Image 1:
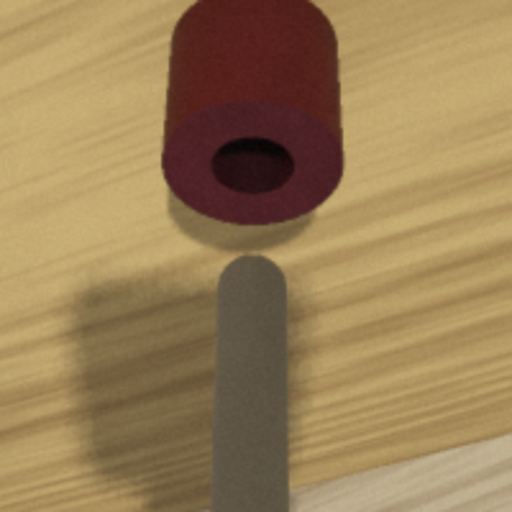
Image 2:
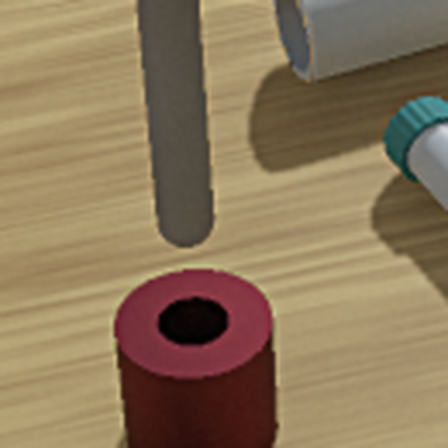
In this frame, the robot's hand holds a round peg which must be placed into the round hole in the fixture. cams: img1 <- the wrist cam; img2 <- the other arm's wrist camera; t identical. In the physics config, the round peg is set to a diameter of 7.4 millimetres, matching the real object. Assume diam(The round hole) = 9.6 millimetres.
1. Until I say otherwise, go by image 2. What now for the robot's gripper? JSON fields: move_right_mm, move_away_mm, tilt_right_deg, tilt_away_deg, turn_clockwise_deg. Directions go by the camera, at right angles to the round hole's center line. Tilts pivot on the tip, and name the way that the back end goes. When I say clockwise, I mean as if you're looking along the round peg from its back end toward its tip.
{"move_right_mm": -0.1, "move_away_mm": 0.1, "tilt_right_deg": 0, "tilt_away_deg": 0, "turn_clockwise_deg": 0}
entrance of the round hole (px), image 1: [252, 166]
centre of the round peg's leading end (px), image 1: [252, 262]
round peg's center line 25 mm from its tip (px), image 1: [250, 466]
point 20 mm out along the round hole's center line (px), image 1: [251, 306]
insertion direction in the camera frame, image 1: [0.01, -0.78, 0.63]
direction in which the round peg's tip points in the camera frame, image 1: [0.01, -0.78, 0.63]
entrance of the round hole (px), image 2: [193, 321]
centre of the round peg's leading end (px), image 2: [187, 240]
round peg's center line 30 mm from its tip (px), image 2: [171, 48]
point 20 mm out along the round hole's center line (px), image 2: [183, 204]
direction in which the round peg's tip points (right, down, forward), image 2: [0.05, 0.75, 0.66]
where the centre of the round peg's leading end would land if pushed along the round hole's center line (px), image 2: [193, 322]
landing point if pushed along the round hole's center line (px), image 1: [253, 166]

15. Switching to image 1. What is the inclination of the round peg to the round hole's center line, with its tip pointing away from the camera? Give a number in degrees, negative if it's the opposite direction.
0
